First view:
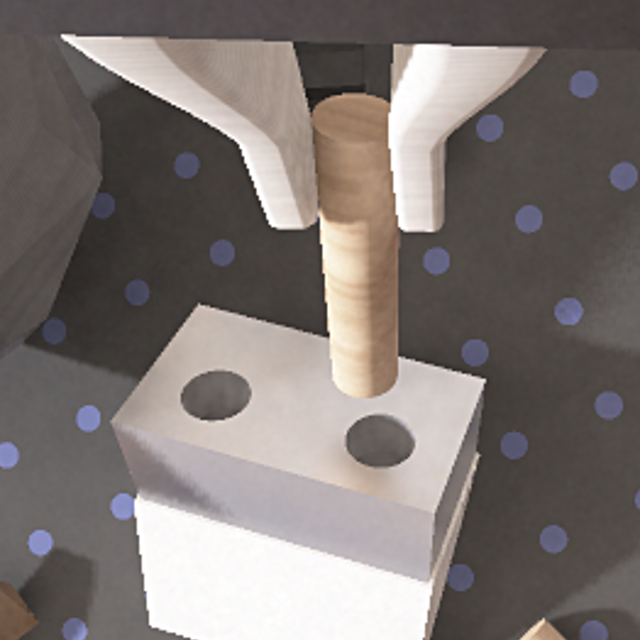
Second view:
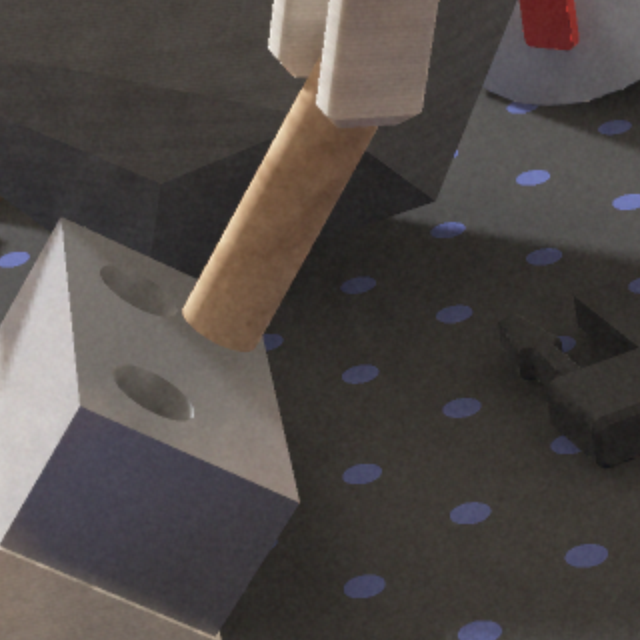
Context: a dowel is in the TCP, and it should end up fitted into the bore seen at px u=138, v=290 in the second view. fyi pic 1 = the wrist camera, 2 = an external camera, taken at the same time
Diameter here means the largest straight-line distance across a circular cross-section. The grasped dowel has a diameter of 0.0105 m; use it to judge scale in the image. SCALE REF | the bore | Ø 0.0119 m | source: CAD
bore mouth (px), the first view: [216, 395]
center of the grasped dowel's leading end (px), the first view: [365, 373]
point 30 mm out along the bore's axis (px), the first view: [184, 253]
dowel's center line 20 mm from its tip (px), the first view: [361, 279]
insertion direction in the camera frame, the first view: [-0.08, 0.62, 0.78]
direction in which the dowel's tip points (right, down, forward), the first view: [-0.07, 0.59, 0.80]
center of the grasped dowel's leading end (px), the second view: [219, 328]
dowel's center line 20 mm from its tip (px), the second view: [291, 196]
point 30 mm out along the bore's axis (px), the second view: [245, 106]
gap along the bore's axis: 10.1 mm
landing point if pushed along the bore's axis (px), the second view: [181, 391]
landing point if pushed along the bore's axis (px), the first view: [366, 414]
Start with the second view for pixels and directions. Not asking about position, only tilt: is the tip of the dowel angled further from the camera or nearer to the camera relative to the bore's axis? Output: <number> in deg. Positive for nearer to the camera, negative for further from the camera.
-1
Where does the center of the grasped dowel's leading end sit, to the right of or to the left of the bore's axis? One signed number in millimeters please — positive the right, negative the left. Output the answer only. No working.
11.7
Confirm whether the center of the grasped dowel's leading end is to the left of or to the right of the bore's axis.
right
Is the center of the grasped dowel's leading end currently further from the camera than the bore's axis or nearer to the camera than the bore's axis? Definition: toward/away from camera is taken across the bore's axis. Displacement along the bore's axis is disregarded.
nearer
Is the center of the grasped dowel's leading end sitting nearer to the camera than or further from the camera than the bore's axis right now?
nearer
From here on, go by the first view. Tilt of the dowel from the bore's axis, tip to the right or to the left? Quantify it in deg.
1° right
